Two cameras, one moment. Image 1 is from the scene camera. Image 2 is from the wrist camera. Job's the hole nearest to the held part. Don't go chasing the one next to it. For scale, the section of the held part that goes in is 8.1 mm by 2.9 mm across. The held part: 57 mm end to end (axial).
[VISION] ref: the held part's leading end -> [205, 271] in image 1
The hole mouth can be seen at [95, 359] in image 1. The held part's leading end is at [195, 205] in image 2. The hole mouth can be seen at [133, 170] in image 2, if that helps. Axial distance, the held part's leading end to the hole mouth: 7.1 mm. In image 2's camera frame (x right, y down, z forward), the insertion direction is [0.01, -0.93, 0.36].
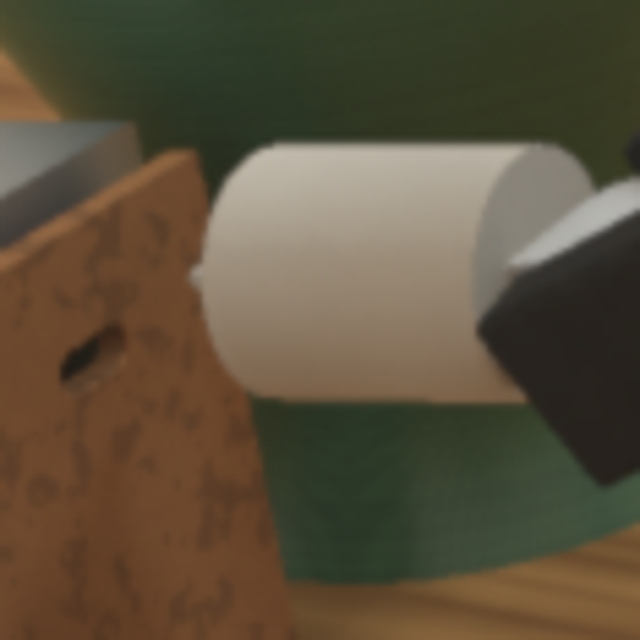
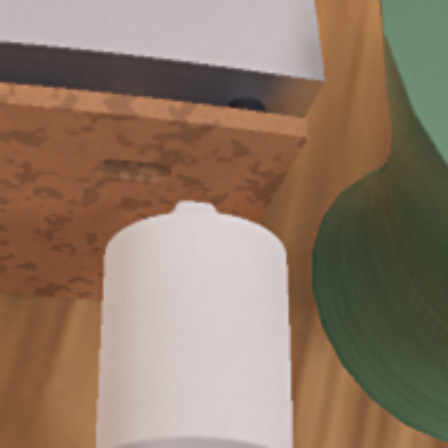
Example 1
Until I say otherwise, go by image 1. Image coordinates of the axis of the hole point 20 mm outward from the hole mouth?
[318, 362]

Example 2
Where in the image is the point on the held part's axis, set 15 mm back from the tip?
[367, 272]

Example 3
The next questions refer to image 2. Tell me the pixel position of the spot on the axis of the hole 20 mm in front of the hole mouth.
[133, 324]

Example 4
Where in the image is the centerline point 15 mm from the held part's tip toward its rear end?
[195, 327]

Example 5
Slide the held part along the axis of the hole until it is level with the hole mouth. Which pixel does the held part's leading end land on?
[193, 153]

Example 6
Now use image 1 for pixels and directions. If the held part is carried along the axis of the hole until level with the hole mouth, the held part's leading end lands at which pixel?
[127, 271]

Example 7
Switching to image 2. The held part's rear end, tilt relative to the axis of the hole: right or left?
Left

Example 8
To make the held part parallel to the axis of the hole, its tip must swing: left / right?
Left

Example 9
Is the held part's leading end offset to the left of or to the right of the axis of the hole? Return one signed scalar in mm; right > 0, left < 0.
7.1

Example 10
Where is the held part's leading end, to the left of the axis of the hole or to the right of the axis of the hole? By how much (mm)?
Right, 7.1 mm

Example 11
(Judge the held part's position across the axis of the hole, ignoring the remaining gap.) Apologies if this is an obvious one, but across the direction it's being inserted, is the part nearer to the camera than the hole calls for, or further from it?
nearer

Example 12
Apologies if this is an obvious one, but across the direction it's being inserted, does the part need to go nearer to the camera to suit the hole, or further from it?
further

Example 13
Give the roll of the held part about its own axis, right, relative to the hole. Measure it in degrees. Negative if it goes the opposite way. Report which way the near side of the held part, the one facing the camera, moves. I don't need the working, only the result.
-2

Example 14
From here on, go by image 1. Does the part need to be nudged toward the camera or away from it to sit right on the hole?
Toward it

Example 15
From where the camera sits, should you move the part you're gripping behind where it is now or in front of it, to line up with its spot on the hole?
In front

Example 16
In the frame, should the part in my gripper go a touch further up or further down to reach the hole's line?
down

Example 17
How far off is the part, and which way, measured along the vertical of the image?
6.9 mm toward the top

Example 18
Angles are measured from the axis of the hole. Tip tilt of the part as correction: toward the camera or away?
As correction, the tip should be tilted 2° toward the camera.
